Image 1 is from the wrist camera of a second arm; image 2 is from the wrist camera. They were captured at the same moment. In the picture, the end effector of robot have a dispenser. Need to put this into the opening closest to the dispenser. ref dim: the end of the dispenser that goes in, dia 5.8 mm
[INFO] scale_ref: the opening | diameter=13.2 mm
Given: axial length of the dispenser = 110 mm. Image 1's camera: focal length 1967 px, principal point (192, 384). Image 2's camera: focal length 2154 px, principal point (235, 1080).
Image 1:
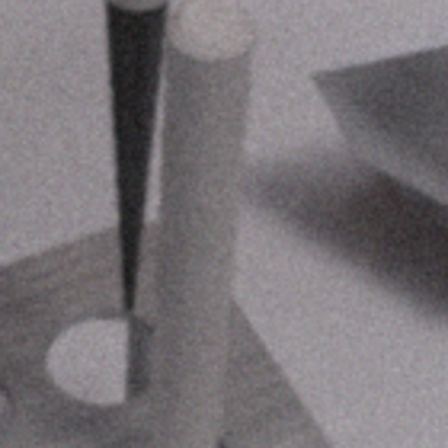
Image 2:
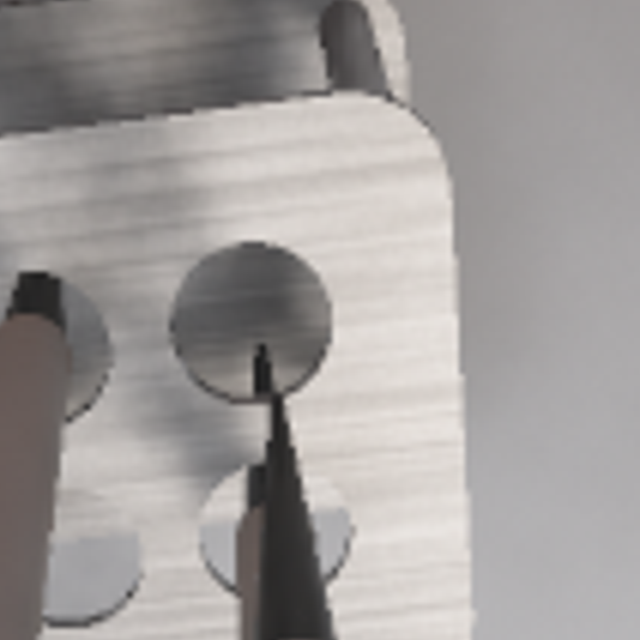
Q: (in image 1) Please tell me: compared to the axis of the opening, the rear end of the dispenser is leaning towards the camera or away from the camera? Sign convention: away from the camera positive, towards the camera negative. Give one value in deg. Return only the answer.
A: -1

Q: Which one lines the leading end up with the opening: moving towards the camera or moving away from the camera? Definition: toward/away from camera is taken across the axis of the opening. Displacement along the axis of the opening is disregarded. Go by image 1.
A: Away

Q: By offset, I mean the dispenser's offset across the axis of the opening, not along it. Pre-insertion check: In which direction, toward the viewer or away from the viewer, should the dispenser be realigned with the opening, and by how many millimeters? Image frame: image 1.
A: Away from the viewer, 1.6 mm

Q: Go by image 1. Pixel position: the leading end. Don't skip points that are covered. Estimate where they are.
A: (129, 307)

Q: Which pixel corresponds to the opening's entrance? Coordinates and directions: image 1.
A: (105, 355)

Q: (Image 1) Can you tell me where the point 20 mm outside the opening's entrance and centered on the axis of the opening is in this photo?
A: (106, 237)

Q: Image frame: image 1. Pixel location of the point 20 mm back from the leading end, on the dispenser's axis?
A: (132, 180)

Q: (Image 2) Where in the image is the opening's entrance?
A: (251, 325)

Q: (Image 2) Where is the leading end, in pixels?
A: (277, 402)

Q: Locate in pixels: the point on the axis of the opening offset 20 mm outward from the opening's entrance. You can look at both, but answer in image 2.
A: (258, 420)

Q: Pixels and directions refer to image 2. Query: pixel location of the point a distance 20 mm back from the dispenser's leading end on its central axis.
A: (285, 512)

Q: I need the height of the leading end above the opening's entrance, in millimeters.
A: 10.6

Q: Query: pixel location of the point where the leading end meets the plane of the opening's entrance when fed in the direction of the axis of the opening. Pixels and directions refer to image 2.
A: (272, 353)

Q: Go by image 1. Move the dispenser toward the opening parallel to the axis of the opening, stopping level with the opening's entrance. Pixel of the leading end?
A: (127, 367)
